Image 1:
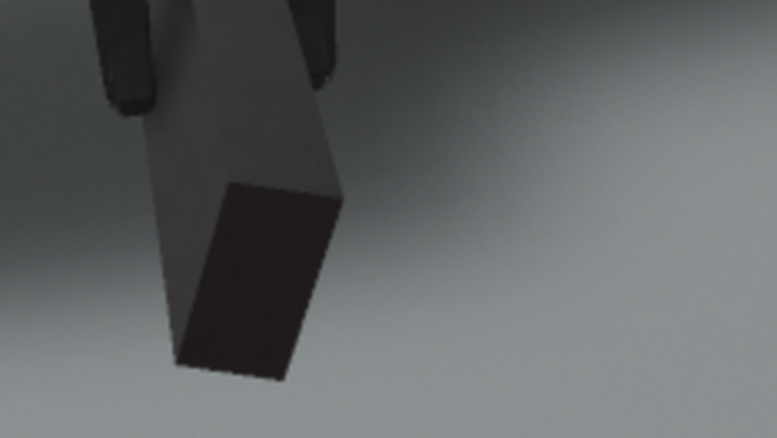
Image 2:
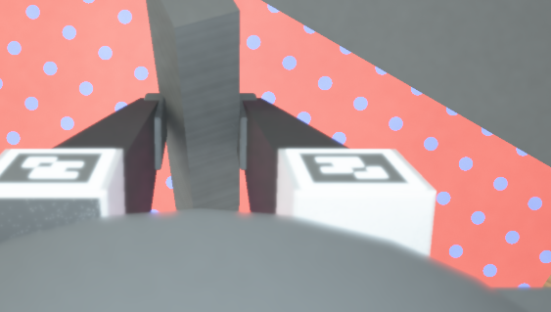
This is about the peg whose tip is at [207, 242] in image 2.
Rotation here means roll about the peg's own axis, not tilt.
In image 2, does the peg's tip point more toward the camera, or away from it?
Away
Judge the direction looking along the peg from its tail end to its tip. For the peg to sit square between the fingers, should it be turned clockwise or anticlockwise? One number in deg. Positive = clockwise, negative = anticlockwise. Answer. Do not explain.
19
